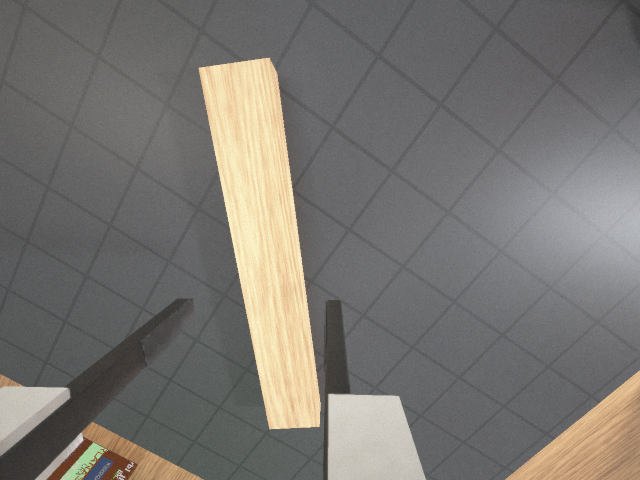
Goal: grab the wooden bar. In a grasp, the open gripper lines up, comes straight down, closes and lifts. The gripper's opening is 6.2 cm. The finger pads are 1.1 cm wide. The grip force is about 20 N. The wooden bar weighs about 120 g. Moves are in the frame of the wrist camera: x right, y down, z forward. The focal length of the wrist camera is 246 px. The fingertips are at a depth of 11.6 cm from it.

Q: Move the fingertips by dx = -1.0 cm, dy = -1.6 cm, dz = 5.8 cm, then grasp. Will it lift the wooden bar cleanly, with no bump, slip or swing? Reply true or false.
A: true

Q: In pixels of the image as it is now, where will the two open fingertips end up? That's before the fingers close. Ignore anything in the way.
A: (221, 263) and (308, 263)

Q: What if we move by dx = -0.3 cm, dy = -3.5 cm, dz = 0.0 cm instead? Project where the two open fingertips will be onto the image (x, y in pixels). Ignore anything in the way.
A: (188, 234) and (319, 234)

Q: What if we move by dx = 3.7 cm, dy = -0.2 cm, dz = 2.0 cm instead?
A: (279, 295) and (392, 296)
